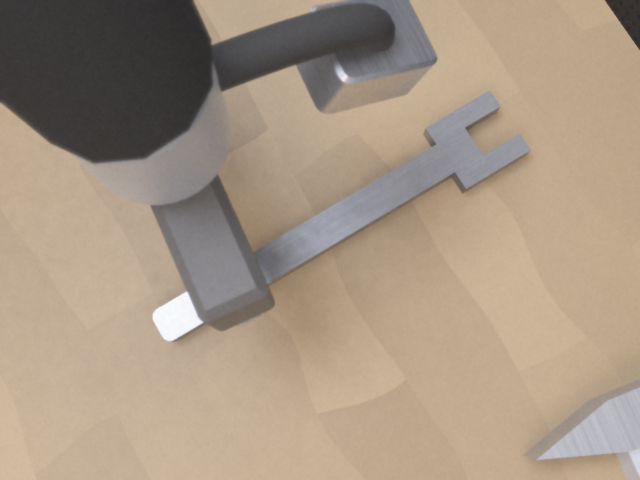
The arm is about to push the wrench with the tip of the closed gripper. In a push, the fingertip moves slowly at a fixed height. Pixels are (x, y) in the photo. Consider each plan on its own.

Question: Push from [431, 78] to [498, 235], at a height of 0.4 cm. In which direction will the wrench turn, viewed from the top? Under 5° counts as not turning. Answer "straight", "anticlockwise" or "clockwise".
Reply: clockwise

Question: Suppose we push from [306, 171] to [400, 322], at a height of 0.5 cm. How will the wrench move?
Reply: It slides, and turns counterclockwise by about 40° (seen from above).

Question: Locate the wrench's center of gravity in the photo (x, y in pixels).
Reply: [354, 214]
